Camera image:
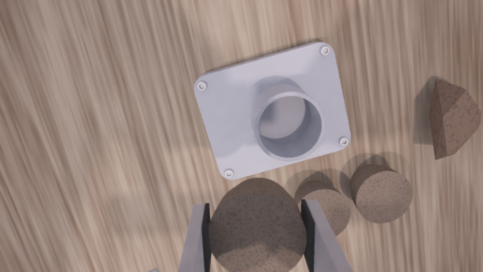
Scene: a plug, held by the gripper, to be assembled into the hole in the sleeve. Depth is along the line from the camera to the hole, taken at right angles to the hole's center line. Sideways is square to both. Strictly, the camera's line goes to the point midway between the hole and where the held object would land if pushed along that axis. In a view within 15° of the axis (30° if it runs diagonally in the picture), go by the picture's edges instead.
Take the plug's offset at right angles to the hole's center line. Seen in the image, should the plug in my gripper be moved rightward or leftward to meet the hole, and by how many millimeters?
Rightward, 27.6 mm

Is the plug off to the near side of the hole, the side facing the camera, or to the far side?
far

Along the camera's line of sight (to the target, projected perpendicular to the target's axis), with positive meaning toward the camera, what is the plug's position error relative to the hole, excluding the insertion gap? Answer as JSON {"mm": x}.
{"mm": -12.7}

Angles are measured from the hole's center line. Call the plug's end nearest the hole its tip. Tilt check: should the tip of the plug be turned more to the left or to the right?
left

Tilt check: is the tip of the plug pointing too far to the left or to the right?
right

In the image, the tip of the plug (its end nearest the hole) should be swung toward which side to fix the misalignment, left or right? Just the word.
left
